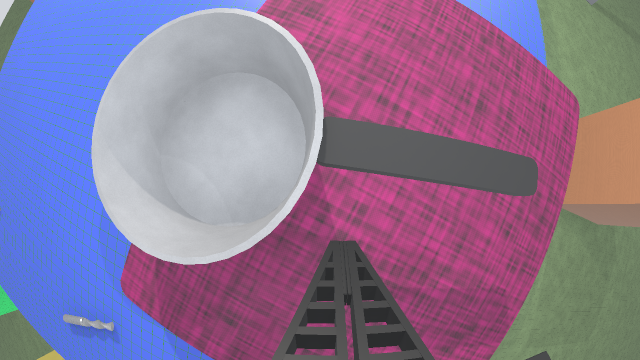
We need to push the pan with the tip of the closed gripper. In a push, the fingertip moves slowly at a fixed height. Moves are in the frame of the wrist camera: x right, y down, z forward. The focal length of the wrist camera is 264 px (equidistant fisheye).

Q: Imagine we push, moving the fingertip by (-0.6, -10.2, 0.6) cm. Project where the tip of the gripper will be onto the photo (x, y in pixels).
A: (328, 46)

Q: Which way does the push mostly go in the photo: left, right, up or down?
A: up

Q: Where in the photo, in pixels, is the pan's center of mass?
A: (224, 140)

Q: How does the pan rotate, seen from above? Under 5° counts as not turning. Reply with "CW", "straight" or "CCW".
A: CCW

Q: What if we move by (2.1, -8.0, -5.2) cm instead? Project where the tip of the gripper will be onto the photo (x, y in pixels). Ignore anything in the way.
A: (419, 27)
